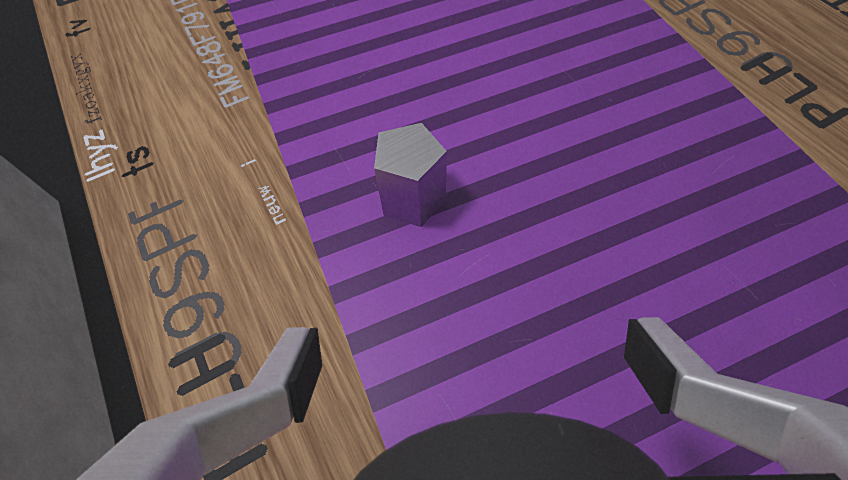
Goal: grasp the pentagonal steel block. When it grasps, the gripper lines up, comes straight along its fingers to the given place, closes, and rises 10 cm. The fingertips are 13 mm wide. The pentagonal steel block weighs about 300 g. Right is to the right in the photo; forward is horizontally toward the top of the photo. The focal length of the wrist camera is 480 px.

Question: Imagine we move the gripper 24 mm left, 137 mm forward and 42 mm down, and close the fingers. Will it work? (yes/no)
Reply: no

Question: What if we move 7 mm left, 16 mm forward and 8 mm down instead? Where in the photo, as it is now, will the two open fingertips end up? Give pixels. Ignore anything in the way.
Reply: [308, 303] and [582, 295]

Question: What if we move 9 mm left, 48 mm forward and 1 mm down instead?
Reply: [309, 206] and [567, 197]

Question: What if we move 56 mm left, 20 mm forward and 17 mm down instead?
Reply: [173, 305] and [427, 298]
